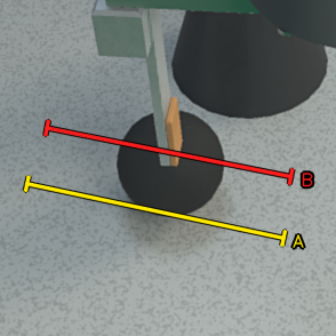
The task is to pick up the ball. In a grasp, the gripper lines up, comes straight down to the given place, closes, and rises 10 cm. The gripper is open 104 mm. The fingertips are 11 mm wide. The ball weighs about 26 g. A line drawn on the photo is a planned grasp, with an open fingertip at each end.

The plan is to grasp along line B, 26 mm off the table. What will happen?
It's held firmly, and lifts cleanly.
